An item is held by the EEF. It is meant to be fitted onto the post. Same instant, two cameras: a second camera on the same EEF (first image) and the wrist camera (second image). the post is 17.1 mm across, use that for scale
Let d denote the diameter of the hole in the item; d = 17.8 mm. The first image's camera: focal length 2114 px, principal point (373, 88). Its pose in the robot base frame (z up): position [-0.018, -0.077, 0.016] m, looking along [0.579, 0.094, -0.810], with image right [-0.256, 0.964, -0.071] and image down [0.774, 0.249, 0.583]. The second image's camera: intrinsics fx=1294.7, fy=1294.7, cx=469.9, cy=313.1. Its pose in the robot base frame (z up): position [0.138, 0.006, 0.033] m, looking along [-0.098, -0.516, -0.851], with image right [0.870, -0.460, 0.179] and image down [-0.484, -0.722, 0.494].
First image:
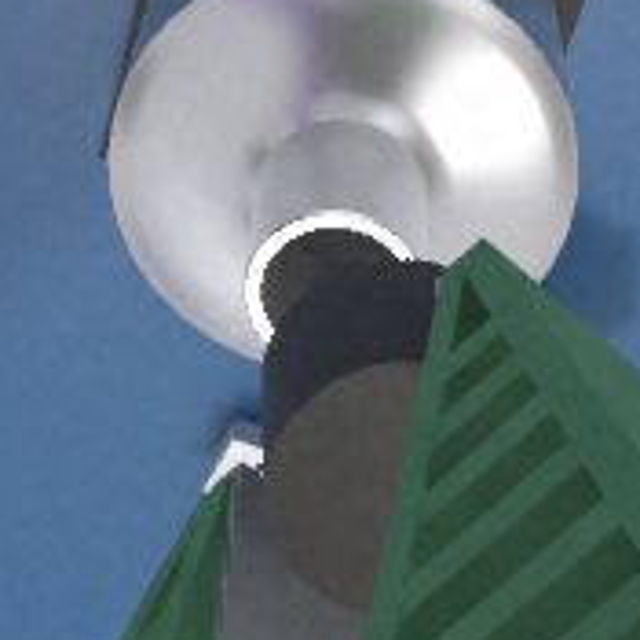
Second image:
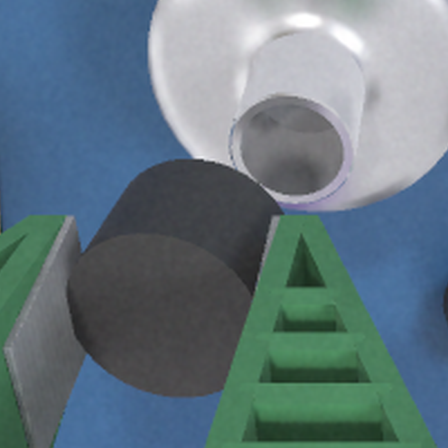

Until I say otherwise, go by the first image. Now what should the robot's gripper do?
Tilt the item's back end 5° left and 4° away from the camera, pivoting on its leading end. Shift the item 5.5 mm left and 5.6 mm away from the camera. Then push it straight on.
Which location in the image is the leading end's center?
(394, 378)
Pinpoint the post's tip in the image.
(334, 294)
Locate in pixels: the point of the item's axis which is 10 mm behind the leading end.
(404, 441)
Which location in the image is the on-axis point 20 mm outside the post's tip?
(326, 414)
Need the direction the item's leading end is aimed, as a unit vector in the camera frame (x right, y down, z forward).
[-0.06, -0.36, 0.93]
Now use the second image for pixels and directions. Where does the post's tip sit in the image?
(292, 151)
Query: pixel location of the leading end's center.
(205, 238)
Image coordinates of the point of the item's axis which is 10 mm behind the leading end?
(181, 283)
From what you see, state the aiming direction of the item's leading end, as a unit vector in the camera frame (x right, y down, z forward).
[0.10, -0.56, 0.82]
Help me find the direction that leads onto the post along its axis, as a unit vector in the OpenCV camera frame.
[0.00, -0.58, 0.81]
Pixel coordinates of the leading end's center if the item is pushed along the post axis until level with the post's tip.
(233, 147)
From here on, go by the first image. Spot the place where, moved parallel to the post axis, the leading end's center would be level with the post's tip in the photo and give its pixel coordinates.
(396, 243)
